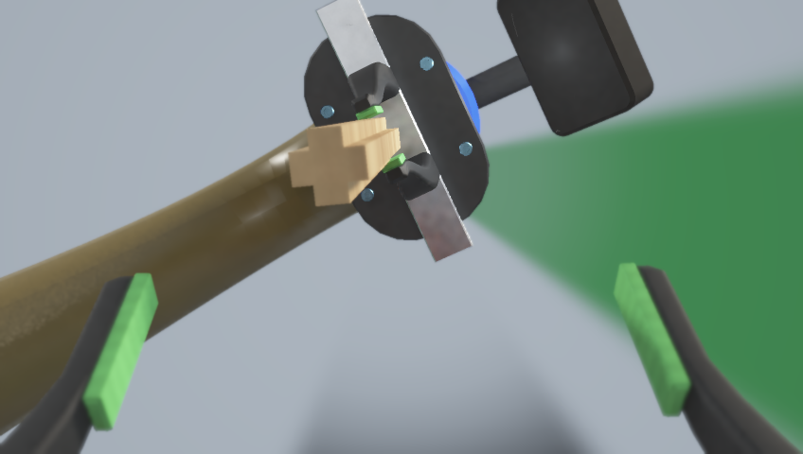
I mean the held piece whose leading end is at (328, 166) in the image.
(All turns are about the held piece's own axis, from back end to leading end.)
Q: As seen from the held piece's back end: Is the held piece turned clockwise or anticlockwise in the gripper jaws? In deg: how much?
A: anticlockwise, 20°
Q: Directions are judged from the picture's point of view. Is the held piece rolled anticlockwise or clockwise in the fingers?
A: clockwise
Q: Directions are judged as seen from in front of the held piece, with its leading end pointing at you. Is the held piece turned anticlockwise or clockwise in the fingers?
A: clockwise
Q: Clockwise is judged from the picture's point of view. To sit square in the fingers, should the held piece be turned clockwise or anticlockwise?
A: anticlockwise
